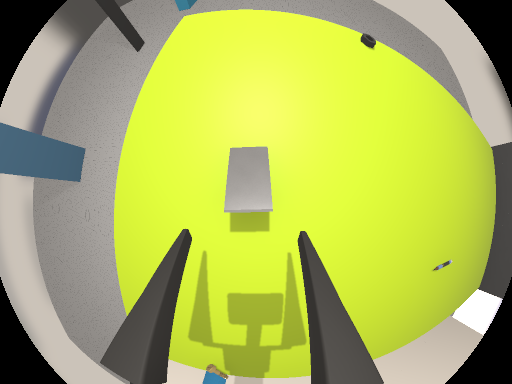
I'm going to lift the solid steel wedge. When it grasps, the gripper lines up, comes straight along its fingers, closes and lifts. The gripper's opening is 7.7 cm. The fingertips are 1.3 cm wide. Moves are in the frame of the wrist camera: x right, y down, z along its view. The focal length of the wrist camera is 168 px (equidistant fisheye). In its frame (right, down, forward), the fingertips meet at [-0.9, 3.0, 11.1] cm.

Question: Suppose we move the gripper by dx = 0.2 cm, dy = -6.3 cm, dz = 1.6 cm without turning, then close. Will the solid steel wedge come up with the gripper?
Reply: No

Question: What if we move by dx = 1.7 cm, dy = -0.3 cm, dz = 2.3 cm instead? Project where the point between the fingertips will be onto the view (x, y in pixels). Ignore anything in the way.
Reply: [266, 225]

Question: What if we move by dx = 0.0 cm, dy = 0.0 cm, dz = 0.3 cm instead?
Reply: [243, 234]

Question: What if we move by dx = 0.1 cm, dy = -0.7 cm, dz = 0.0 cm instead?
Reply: [244, 225]

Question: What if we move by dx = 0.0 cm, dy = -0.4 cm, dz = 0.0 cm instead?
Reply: [242, 230]

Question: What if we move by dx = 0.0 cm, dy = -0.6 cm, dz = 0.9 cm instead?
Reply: [243, 225]

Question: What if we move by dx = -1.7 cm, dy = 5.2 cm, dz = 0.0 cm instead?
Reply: [222, 297]

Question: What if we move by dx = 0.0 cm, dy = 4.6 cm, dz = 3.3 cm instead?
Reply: [246, 273]
